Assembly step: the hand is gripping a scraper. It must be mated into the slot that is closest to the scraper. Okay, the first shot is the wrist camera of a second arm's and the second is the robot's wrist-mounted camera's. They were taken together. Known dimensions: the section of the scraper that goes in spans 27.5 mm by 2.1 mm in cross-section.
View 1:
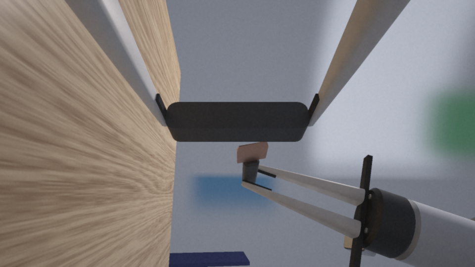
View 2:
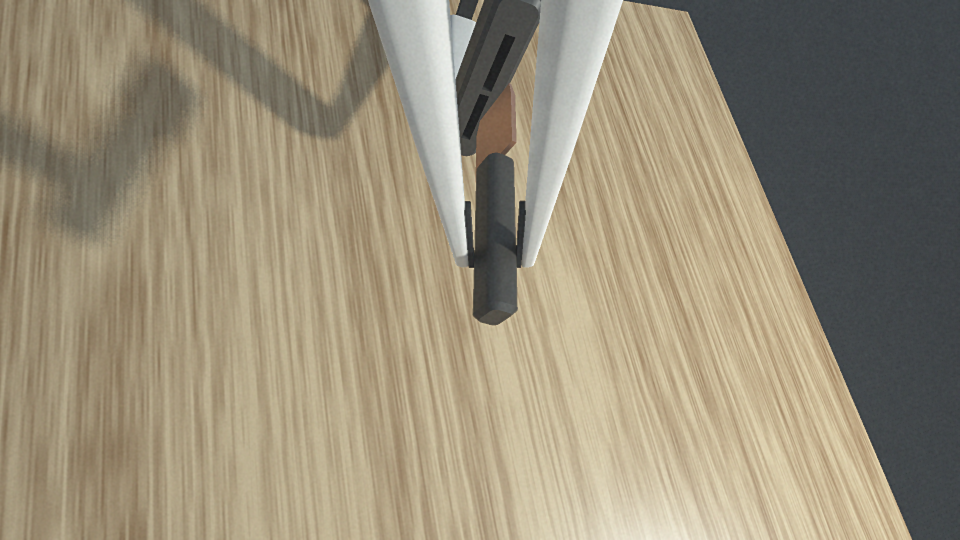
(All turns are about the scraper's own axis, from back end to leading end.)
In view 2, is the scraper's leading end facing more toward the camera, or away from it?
Away
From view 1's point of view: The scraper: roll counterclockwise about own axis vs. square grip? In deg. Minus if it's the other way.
32
